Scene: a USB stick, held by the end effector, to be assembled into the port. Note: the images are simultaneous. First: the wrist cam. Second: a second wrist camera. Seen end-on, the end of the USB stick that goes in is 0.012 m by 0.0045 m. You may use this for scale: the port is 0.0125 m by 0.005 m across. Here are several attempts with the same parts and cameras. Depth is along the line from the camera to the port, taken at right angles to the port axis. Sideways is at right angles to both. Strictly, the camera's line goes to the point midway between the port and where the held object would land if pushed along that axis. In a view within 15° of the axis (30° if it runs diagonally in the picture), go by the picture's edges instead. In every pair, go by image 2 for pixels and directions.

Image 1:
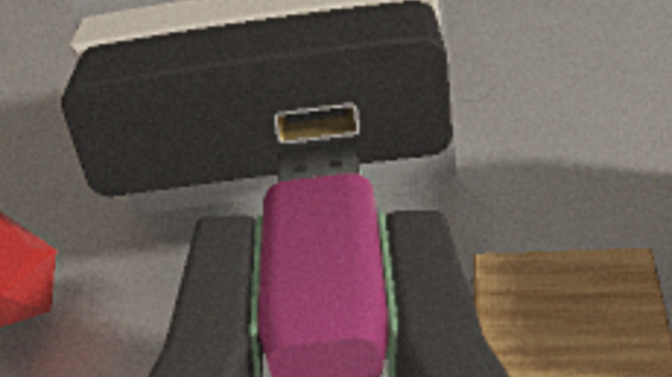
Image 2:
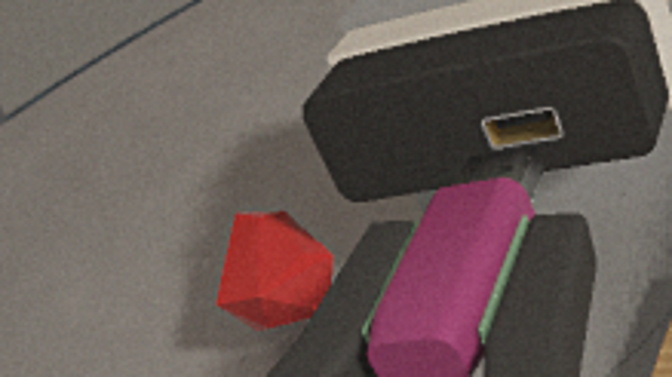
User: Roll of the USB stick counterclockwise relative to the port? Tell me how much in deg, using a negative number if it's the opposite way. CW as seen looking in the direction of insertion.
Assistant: 0

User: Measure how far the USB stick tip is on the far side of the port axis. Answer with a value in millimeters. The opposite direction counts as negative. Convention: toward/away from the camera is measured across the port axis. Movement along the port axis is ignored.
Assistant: 0

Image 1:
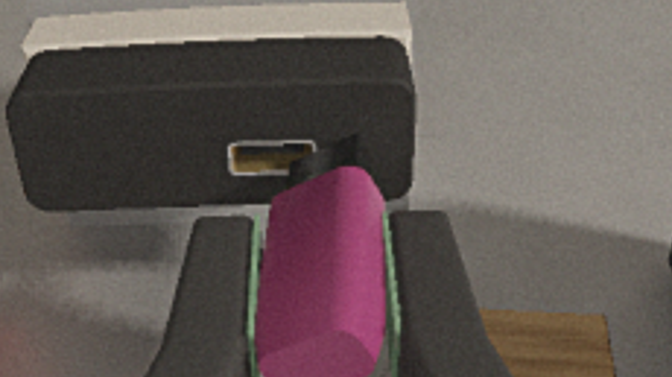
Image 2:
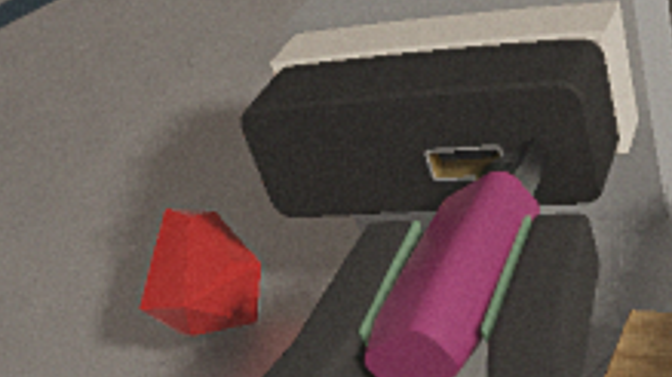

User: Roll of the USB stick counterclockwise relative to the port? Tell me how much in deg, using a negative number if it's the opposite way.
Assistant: 28

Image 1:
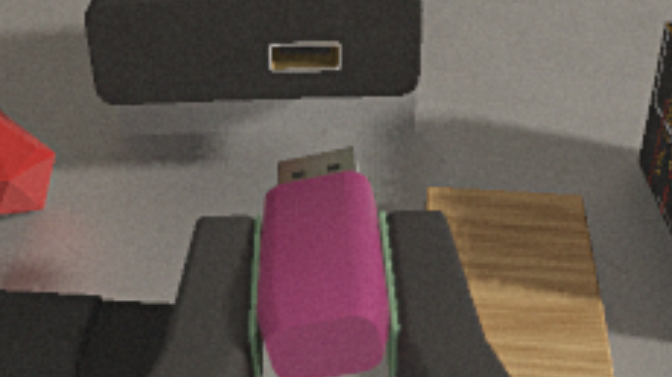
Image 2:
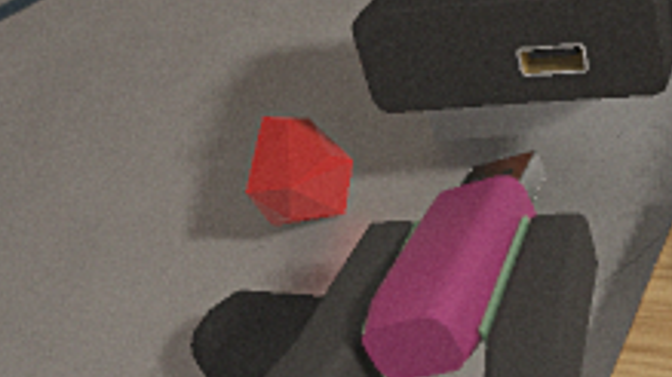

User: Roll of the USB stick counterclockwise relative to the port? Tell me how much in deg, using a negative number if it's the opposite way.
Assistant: 12

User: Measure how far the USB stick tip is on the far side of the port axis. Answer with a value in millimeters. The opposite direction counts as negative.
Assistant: -1

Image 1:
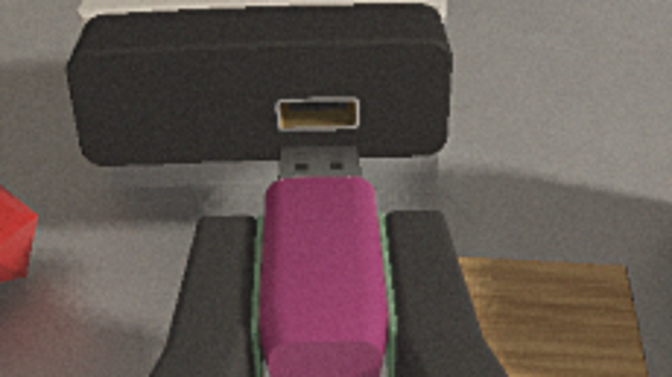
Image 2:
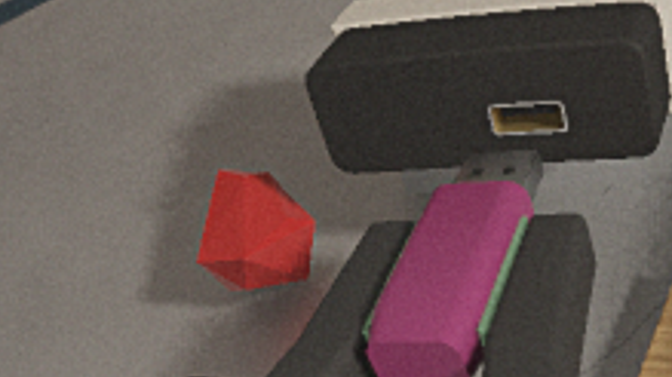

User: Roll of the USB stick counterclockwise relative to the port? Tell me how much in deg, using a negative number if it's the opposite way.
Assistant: 0

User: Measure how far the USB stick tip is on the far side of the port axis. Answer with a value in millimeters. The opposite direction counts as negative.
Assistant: 0

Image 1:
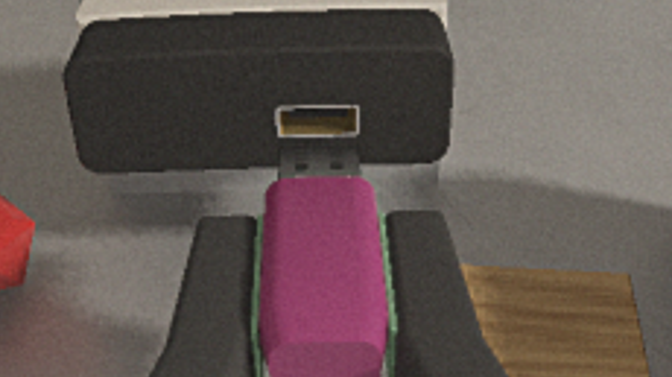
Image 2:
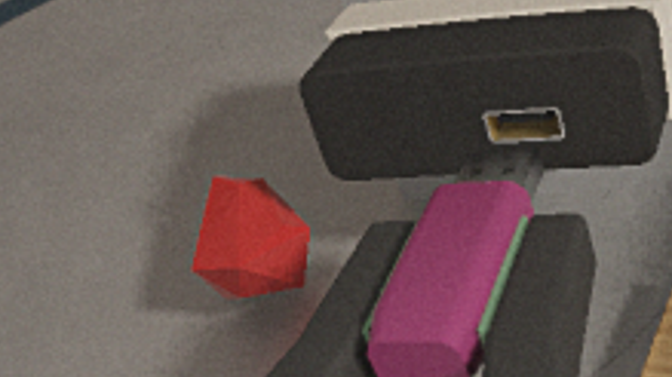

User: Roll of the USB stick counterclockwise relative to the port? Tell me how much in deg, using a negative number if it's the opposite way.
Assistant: 0

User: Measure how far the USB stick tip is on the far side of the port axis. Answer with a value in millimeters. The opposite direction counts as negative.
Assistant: 0
